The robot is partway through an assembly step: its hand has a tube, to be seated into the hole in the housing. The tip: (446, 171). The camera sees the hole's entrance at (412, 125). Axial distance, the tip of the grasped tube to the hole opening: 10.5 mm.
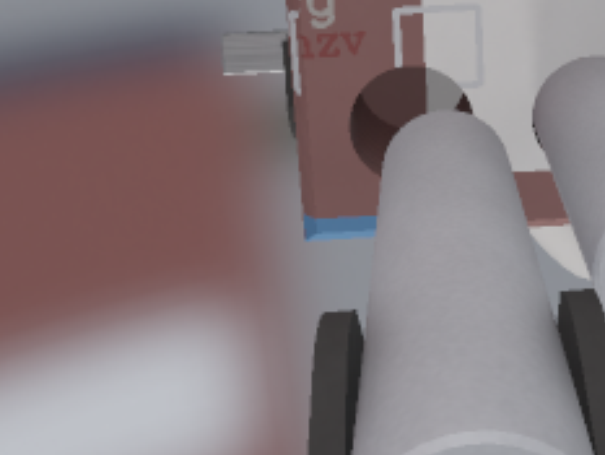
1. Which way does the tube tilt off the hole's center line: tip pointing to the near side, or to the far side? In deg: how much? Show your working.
Tip at (446, 171)
50 mm back along its center line: (463, 365)
If it were straight, that would be at (464, 387)
The difference has a component of 21.5 px to the near side
At about 9.89 px/mm, that's 21.5 / 9.89 = 2.2 mm
Its tail end leans asin(2.2 / 50) = 3° that way, so its tip points to the far side
Final answer: far side, 3 degrees
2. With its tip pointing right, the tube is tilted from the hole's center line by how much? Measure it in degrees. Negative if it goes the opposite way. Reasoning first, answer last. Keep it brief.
Tip at (446, 171)
50 mm back along its center line: (463, 365)
If it were straight, that would be at (464, 387)
The difference has a component of 1.0 px left
At about 11.02 px/mm, that's 1.0 / 11.02 = 0.1 mm
Its tail end leans asin(0.1 / 50) = 0° that way
Final answer: 0
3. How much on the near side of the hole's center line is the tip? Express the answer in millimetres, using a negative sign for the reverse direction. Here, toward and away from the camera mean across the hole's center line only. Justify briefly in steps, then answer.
Tip at (446, 171), hole at (412, 125)
Gap along the axis ≈ 10.5 mm
Pushed straight in, it lands at (443, 145)
Its miss has a component of 20.9 px to the far side
Scale that way ≈ 6.17 px/mm
Offset = 20.9 / 6.17 = 3.4 mm
Final answer: -3.4
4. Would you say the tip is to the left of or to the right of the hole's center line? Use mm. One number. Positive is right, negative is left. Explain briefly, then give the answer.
Tip at (446, 171), hole at (412, 125)
Gap along the axis ≈ 10.5 mm
Pushed straight in, it lands at (443, 145)
Its miss has a component of 31.1 px right
Scale that way ≈ 6.51 px/mm
Offset = 31.1 / 6.51 = 4.8 mm
Final answer: 4.8
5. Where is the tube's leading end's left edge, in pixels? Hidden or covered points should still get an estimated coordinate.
(382, 175)
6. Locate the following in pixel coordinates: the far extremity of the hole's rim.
(414, 184)
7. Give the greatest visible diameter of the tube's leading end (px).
127 px
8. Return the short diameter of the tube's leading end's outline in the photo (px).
121 px
